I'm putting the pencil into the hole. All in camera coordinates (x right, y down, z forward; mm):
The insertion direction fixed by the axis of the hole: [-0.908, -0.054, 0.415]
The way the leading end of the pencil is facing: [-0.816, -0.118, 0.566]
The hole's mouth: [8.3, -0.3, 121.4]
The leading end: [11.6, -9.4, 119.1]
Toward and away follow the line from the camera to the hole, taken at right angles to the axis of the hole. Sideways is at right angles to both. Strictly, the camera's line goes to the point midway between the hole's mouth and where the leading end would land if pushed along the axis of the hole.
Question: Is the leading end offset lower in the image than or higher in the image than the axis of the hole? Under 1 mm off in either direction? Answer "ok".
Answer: higher
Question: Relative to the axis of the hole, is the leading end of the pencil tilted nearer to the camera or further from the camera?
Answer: further
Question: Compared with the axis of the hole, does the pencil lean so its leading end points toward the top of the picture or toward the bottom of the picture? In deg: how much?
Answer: up, 3°
